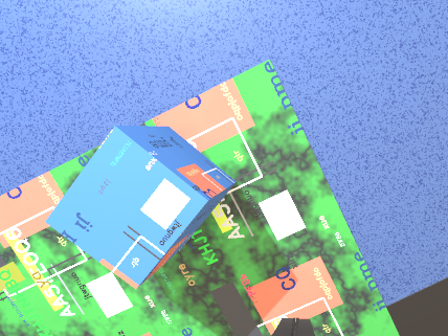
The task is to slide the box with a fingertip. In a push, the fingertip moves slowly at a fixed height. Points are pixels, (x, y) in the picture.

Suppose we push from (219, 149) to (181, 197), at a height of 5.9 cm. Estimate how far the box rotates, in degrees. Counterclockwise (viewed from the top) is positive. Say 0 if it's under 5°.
-13
